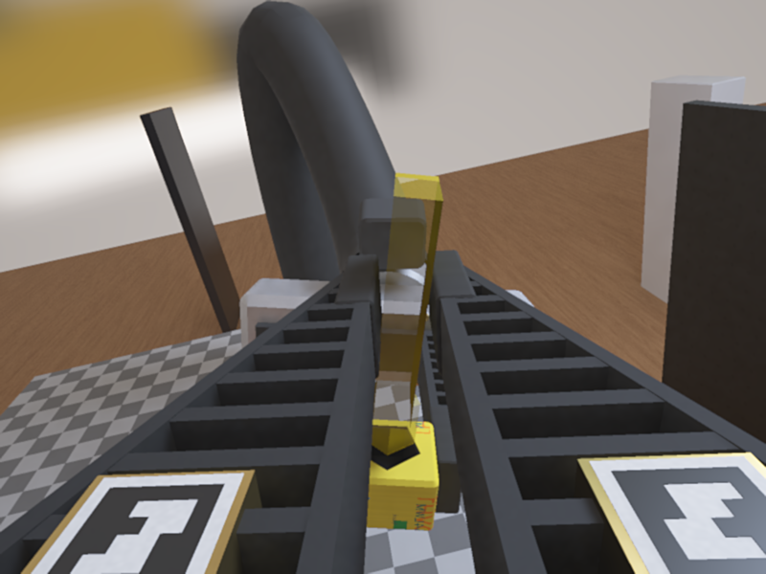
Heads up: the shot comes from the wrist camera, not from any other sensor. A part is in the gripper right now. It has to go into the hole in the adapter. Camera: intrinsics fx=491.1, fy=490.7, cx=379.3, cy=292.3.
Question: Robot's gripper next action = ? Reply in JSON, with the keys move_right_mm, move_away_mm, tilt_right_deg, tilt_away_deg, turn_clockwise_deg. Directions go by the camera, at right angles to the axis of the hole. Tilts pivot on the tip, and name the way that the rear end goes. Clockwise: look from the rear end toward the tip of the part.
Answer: {"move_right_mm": 0.0, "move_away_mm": 0.0, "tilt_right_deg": -2, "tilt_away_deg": 2, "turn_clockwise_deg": -1}

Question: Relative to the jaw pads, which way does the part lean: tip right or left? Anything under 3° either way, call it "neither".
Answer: left

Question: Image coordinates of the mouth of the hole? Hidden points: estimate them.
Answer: [387, 444]

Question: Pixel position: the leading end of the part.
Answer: [388, 435]

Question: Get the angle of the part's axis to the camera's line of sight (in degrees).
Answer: 46

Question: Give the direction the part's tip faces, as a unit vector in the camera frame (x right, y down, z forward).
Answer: [-0.08, 0.88, 0.47]

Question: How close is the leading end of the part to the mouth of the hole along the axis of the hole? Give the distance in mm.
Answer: 4 mm

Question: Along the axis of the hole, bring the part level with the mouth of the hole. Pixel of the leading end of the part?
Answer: [387, 444]

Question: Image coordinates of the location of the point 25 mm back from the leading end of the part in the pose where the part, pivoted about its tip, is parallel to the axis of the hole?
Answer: [392, 366]
